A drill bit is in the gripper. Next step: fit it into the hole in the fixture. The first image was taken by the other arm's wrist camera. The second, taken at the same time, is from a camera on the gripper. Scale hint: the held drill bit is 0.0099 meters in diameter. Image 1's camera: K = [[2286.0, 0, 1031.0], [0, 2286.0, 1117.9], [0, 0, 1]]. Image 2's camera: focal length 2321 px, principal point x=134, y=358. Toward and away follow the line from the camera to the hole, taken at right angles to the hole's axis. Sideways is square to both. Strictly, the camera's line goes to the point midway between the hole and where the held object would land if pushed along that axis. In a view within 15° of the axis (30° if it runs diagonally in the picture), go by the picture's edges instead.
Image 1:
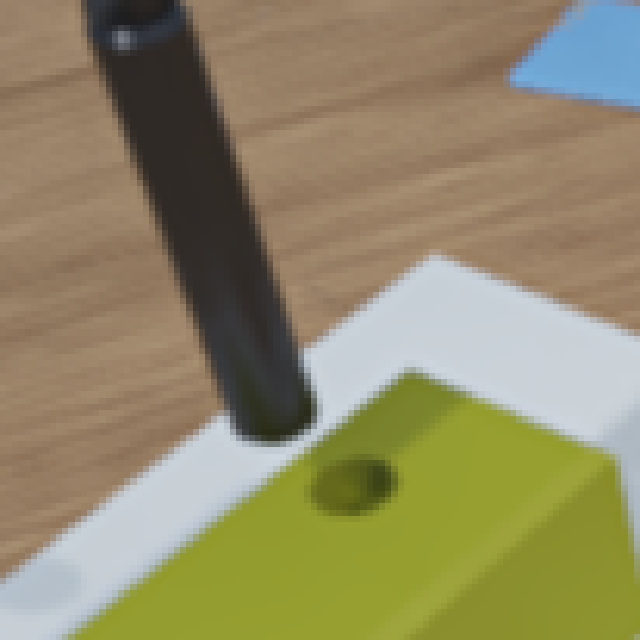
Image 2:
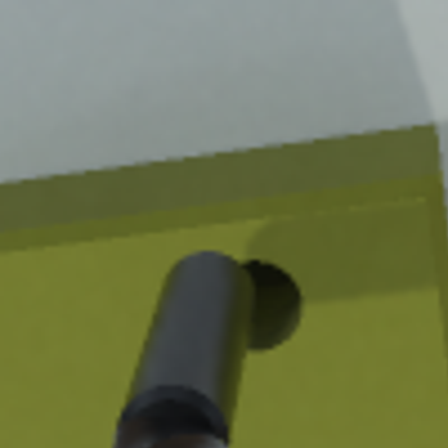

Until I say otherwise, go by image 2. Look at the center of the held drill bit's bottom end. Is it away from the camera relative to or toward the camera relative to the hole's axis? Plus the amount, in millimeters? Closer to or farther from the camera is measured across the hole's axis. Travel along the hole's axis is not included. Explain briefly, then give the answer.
Image 2: leading end at x=208, y=294, hole at x=255, y=306
Image 1: leading end at x=278, y=424, hole at x=353, y=486
Let g be the gap along the axis, d the offset away from image 2's camera, and s the offset to the right in image 2
s ≈ -5.1 mm
In image 2 it looks -0.3 mm out along the axis: 0.28 g + 0.96 d + 0.03 s = -0.3
In image 1 it looks 8.2 mm out along the axis: 0.8 g - 0.58 d + 0.15 s = 8.2
Solving: g = 9.2 mm, d = -2.8 mm
Final answer: toward, 2.8 mm
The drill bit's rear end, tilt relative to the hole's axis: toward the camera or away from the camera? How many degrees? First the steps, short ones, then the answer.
If it were straight, the drill bit would be seen about 17° from end-on
It's seen about 16° from end-on
Its rear end leans 17 - 16 = 1° toward the camera, so its leading end points away from the camera
Final answer: toward, 1°
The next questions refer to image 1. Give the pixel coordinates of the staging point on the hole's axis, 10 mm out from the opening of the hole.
x=329, y=412
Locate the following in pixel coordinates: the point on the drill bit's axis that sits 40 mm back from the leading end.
x=156, y=77
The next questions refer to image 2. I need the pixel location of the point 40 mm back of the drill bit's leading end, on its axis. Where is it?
x=177, y=418
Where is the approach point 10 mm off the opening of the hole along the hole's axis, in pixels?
x=249, y=333
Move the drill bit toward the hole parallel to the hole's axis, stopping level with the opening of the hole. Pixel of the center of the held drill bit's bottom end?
x=215, y=271
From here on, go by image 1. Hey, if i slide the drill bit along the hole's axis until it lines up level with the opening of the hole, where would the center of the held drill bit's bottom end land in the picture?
x=301, y=491
